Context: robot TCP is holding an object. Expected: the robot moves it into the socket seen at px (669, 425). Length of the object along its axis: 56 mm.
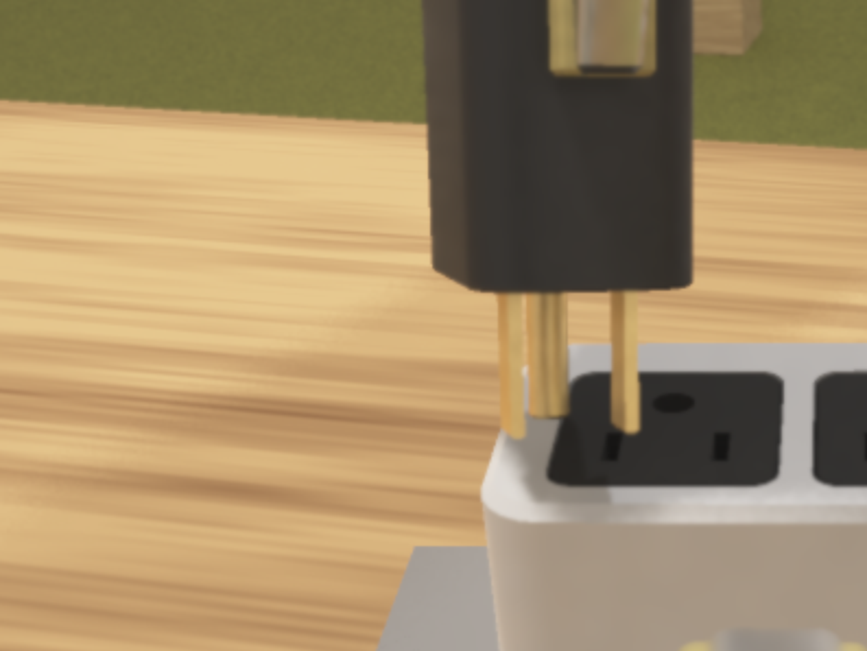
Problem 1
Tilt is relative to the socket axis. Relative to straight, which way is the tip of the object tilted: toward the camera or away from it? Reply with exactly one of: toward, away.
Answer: toward
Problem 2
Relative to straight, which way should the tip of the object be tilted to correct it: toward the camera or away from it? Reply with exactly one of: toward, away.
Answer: away
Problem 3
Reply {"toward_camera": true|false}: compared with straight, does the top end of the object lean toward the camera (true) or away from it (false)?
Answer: {"toward_camera": false}
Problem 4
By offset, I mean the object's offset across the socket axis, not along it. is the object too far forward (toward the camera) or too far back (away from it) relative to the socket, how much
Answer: too far forward, 7.1 mm
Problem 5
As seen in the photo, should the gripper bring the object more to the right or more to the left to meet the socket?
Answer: It should bring it more to the right.
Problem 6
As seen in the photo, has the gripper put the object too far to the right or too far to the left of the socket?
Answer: It has put it too far to the left.
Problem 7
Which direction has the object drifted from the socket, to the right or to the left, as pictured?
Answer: It has drifted to the left.
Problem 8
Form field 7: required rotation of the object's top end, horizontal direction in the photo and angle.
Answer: Left, 3.2°
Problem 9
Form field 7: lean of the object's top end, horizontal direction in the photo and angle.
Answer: Right, 3.2°
